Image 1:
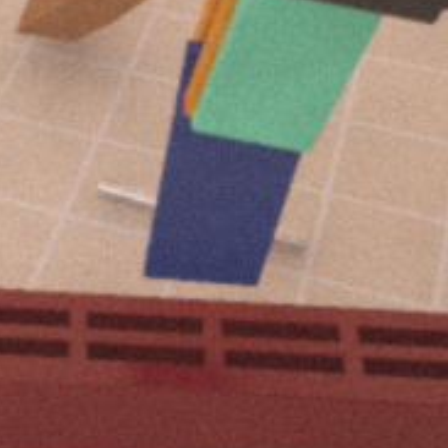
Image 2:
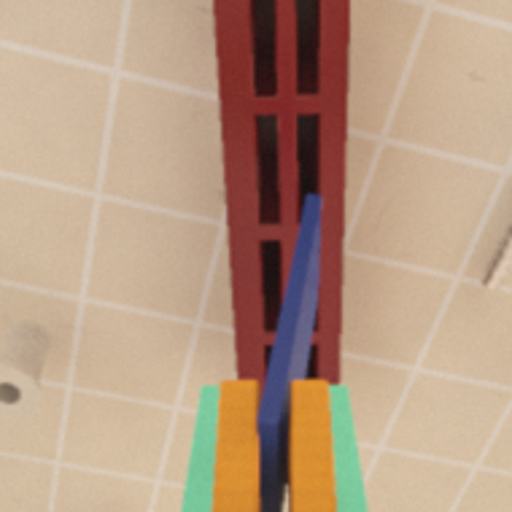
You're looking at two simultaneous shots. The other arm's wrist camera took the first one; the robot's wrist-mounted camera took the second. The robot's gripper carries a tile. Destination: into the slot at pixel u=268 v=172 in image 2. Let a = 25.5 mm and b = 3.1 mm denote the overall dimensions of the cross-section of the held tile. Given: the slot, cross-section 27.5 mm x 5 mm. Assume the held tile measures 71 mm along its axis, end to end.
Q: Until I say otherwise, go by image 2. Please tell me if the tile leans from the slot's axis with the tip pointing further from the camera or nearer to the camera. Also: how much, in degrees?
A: 0°
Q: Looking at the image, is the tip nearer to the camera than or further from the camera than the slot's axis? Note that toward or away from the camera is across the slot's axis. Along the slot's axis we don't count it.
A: Further
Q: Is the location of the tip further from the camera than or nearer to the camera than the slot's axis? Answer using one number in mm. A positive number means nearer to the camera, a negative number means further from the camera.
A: -10.7
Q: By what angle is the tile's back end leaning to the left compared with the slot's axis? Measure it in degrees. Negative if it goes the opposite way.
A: +8
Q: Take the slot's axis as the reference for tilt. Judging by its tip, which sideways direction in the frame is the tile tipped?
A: Right
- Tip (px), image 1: (199, 277)
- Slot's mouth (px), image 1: (146, 353)
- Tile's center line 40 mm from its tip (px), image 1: (229, 162)
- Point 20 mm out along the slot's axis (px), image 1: (155, 295)
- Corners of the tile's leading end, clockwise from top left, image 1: (143, 267), (256, 276), (257, 287), (142, 278)
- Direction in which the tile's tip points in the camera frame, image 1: [-0.01, 0.56, 0.83]
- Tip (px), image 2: (313, 246)
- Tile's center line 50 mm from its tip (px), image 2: (285, 393)
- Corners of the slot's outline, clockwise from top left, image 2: (255, 115), (277, 115), (280, 225), (259, 226)
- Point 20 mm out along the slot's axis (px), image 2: (267, 213)
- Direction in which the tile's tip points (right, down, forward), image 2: [0.13, -0.57, 0.81]
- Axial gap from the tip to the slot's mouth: 16.1 mm
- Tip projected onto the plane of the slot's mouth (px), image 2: (310, 212)
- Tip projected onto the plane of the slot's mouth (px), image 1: (190, 323)
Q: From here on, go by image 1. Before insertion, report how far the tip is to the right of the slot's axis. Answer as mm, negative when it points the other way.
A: +8.7
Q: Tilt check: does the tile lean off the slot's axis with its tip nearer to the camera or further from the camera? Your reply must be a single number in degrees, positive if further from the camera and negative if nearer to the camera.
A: +7
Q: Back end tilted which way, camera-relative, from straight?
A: Toward the camera.
